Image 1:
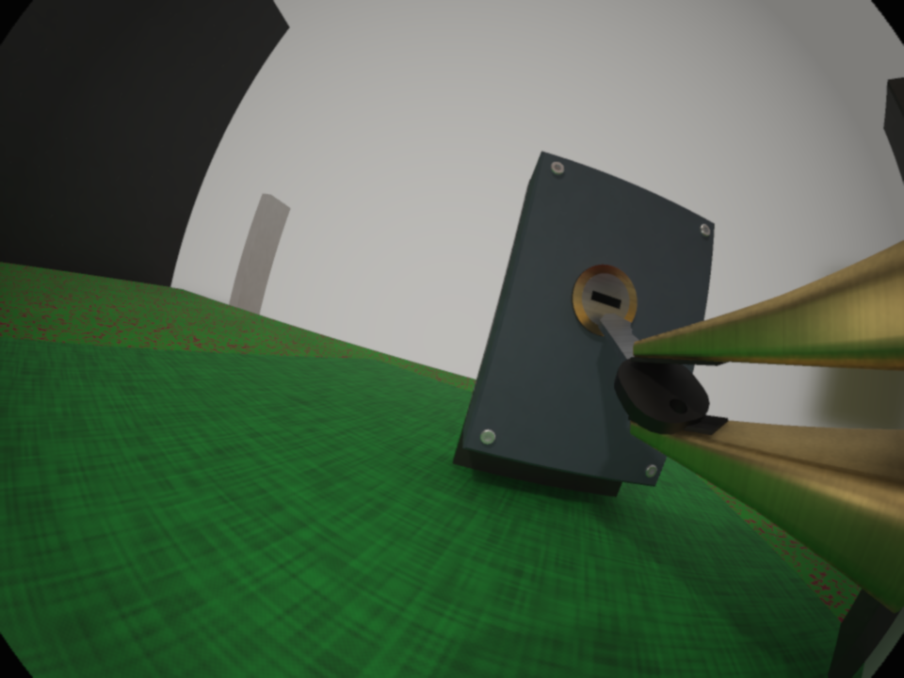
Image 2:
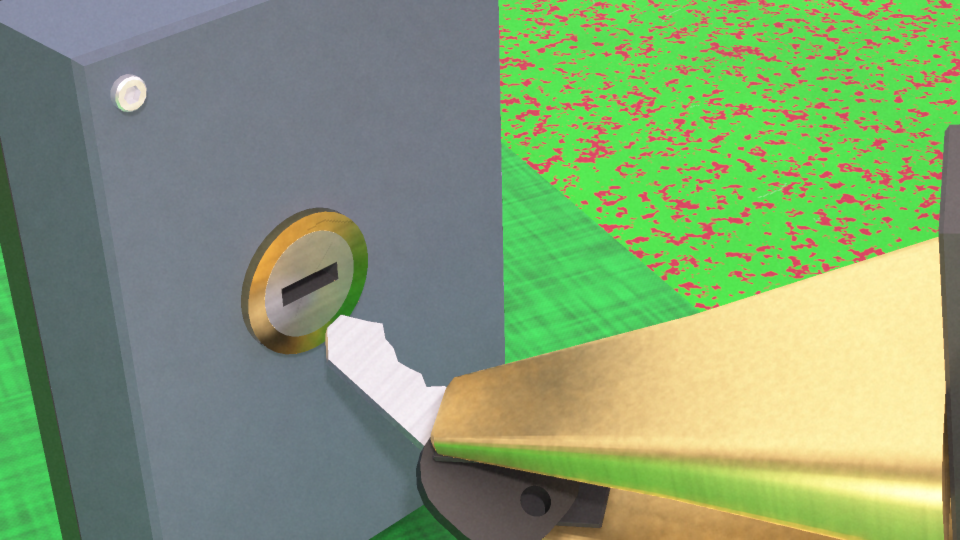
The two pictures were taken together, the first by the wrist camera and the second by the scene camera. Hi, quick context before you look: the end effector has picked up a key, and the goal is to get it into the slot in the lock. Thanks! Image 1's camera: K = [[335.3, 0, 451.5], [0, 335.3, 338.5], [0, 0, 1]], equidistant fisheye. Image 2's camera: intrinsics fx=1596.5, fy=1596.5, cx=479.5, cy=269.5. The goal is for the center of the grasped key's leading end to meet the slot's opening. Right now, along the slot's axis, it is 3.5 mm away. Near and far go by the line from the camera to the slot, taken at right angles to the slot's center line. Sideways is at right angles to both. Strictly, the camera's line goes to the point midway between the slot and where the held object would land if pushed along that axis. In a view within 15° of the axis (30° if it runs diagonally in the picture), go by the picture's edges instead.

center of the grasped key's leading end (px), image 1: [609, 317]
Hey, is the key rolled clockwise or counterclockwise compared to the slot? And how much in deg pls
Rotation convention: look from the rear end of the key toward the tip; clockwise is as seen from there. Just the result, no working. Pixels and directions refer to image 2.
counterclockwise, 17°
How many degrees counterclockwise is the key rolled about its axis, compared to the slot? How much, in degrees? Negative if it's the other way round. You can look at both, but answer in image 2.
17
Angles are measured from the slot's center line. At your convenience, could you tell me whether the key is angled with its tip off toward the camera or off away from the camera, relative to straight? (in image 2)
Toward
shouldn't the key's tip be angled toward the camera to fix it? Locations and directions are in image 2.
no
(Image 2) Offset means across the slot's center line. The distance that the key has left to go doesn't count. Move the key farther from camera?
No
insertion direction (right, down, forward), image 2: [-0.70, -0.36, 0.62]
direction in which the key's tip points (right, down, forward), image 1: [-0.03, -0.56, 0.83]
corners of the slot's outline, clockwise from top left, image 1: [592, 290], [621, 300], [619, 309], [590, 299]
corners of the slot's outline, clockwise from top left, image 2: [281, 288], [336, 261], [338, 279], [282, 306]
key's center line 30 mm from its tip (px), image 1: [665, 396]
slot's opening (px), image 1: [606, 299]
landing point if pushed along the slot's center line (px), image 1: [604, 317]
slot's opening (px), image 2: [310, 283]
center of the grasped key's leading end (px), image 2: [333, 324]
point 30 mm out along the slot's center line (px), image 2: [472, 377]
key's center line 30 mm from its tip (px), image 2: [506, 480]
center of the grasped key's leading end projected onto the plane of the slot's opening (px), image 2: [315, 314]
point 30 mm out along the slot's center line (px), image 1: [665, 285]
